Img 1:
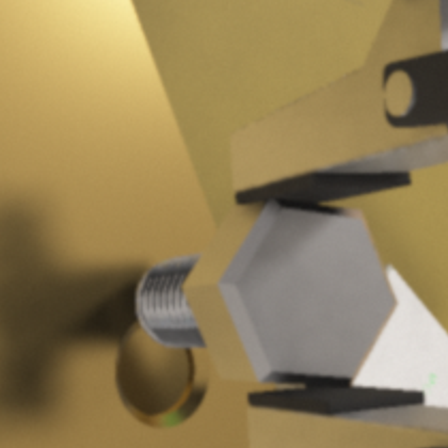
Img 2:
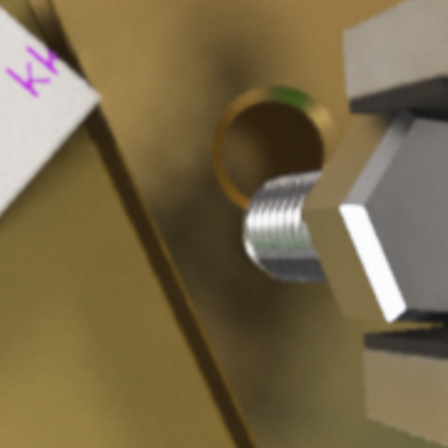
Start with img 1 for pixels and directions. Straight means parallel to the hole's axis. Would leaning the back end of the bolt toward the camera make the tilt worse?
Yes
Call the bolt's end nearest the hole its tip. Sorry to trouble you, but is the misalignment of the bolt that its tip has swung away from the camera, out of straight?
Yes
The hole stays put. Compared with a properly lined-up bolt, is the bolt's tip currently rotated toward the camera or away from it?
The tip is rotated 10° away from the camera.
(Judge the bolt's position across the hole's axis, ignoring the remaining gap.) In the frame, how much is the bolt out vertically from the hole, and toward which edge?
12 mm, toward the top edge
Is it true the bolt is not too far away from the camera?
Yes
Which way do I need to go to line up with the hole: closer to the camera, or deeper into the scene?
Deeper into the scene.
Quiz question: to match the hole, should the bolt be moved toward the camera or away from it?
Away from it
